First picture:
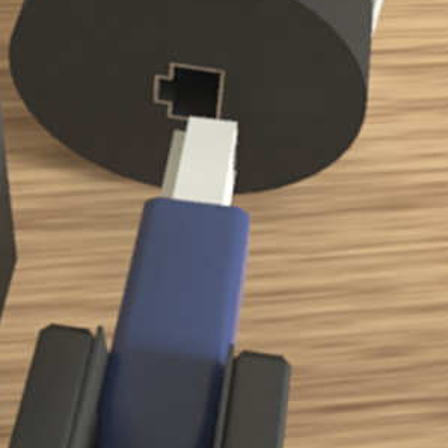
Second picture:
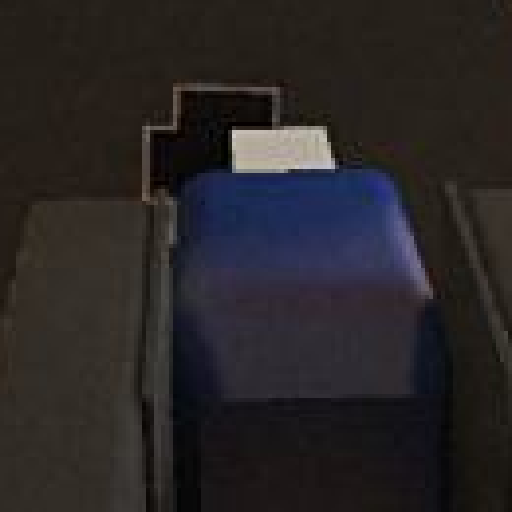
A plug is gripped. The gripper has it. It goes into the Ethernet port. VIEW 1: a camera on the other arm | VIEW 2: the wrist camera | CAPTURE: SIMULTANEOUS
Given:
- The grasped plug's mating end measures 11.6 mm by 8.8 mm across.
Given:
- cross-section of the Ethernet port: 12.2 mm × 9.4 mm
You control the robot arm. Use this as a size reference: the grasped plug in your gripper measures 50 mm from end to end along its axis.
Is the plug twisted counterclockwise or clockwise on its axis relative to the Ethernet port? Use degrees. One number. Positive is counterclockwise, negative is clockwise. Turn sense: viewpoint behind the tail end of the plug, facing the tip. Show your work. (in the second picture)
Across its tip, its midline runs from [218, 207] to [339, 204]
Matched to the Ethernet port, that would run from [218, 203] to [339, 207]
So it's rolled about 3° counterclockwise
Final answer: 3
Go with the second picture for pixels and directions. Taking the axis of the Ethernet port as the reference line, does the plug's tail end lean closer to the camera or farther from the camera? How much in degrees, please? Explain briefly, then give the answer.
Tip at [279, 205]
30 mm back along its center line: [299, 355]
If it were straight, that would be at [298, 382]
The difference has a component of 26.6 px closer to the camera
At about 15.66 px/mm, that's 26.6 / 15.66 = 1.7 mm
Its tail end leans asin(1.7 / 30) = 3° that way, so its tip points farther from the camera
Final answer: 3 degrees closer
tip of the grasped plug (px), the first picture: [213, 144]
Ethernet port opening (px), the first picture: [195, 94]
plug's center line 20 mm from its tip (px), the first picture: [191, 261]
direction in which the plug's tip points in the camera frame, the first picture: [0.15, -0.74, 0.65]
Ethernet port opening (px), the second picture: [223, 166]
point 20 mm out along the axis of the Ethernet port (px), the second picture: [226, 263]
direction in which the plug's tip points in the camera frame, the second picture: [-0.02, -0.34, 0.94]
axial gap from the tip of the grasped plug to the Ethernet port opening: 8.7 mm
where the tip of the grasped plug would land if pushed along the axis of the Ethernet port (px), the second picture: [275, 166]
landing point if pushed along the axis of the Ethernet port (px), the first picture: [221, 98]
